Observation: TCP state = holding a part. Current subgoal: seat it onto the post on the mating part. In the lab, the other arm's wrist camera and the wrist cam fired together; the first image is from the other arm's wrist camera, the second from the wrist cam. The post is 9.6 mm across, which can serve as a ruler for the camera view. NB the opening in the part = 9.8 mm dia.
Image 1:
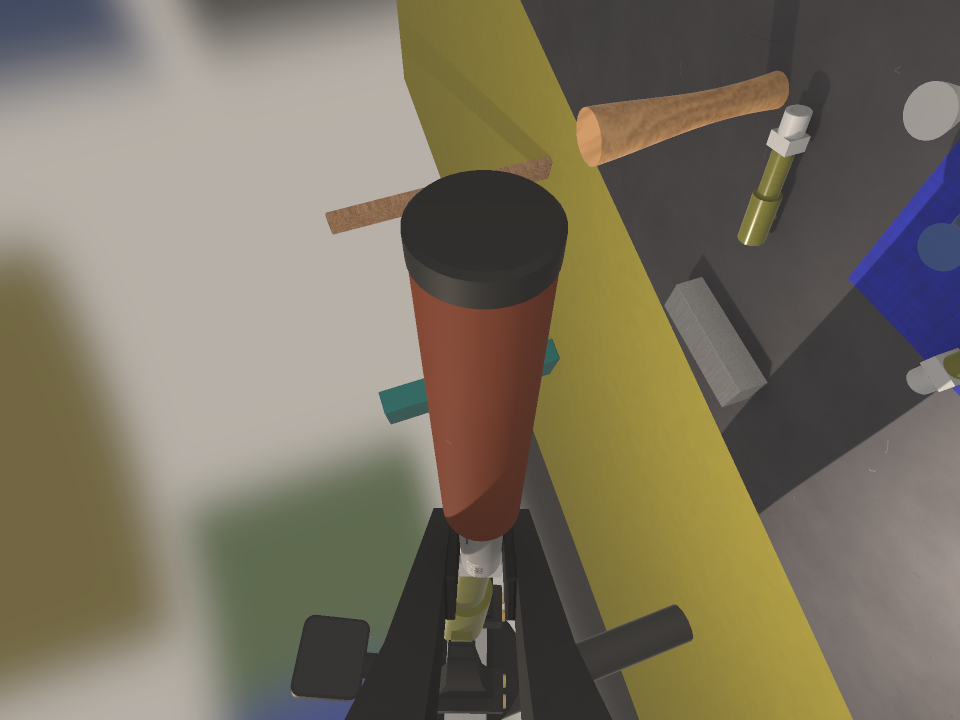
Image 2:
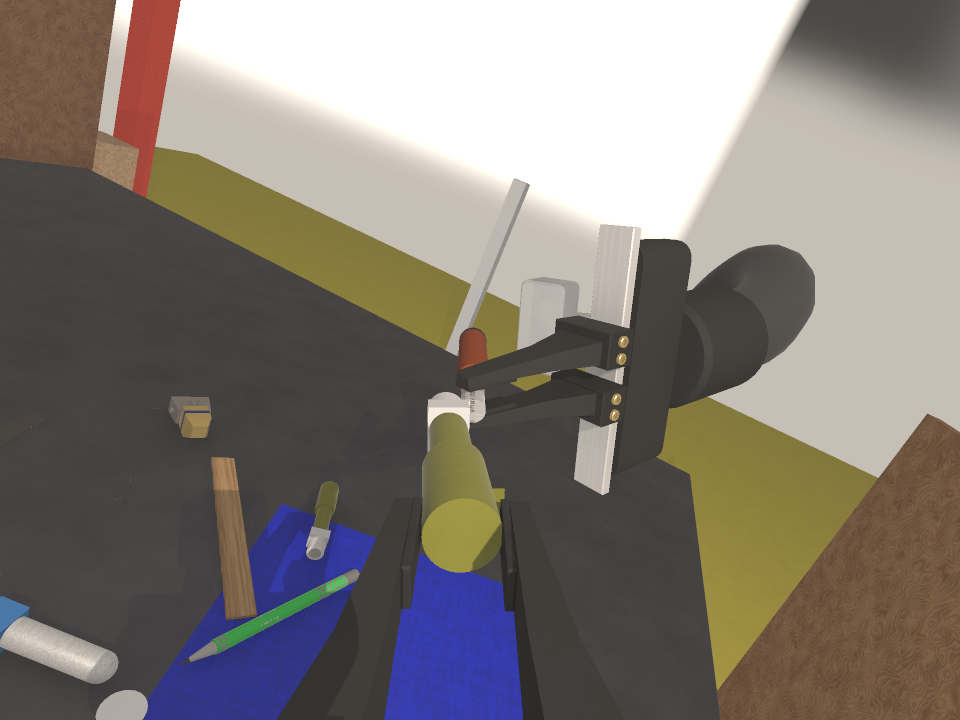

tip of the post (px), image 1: (480,557)
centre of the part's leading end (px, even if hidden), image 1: (478,518)
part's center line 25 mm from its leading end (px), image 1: (472,555)
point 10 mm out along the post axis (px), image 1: (480,568)
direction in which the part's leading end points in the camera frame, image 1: [0.08, -0.66, -0.75]
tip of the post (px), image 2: (473,411)
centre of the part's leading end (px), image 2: (445,409)
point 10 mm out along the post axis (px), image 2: (473,421)
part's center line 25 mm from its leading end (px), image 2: (448,433)
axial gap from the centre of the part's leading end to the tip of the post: 1.3 mm
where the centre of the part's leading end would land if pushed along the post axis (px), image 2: (445,408)
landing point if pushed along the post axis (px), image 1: (478,516)
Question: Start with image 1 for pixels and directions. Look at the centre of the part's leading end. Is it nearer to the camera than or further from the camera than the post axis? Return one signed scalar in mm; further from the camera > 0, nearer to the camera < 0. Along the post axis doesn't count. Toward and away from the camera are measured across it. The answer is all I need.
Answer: 10.2
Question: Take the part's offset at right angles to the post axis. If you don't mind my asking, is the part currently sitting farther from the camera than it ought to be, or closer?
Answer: farther
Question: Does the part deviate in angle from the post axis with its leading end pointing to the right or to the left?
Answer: right
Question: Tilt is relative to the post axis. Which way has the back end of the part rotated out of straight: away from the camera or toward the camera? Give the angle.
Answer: Toward the camera, 4.9°
